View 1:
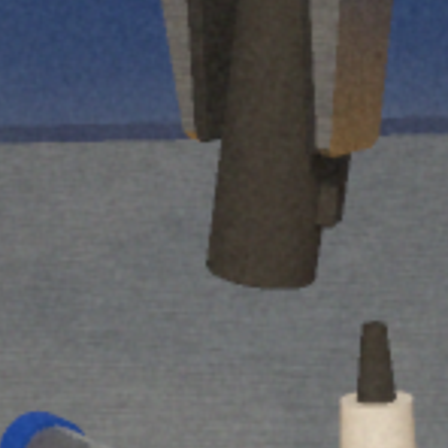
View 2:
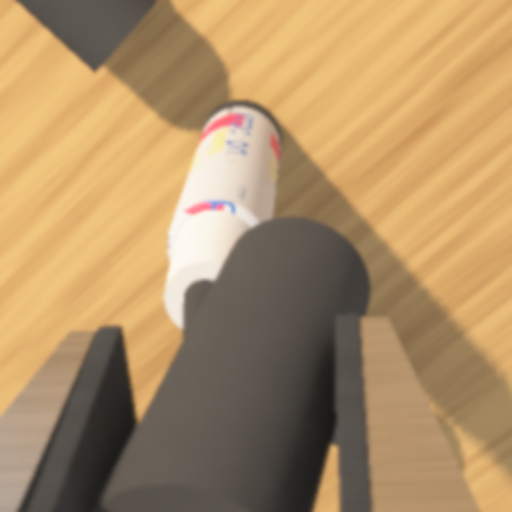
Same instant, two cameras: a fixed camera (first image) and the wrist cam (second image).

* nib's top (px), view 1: (373, 324)
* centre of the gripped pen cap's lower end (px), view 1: (260, 273)
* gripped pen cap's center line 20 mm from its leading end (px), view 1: (278, 132)
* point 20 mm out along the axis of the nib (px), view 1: (369, 181)
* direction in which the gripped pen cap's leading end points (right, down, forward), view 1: [-0.12, 0.91, 0.40]
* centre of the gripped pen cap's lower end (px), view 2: (297, 284)
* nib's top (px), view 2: (197, 339)
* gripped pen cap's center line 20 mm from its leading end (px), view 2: (255, 391)
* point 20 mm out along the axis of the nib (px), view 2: (176, 432)
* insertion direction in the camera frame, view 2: [0.00, -0.50, 0.87]
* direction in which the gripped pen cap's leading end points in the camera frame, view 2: [0.16, -0.55, 0.82]
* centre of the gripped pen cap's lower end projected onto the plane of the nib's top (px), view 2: (298, 255)
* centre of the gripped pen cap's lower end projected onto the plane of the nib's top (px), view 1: (263, 326)
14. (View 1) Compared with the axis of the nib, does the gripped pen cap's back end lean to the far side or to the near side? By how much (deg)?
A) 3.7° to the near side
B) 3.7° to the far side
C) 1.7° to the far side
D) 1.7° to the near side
A
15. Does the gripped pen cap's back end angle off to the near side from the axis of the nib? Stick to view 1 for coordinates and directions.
yes
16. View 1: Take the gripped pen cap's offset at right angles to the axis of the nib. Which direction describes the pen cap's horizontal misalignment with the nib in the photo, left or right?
Left
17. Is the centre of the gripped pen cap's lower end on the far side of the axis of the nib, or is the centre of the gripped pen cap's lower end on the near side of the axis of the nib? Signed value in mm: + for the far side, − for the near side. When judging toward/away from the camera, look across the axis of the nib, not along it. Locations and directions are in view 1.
1.1
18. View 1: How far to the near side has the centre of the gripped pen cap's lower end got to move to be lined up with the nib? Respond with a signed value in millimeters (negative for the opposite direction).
1.1
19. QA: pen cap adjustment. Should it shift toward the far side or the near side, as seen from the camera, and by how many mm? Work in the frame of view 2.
Far side, 12.0 mm
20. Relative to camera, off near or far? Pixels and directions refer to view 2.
Near
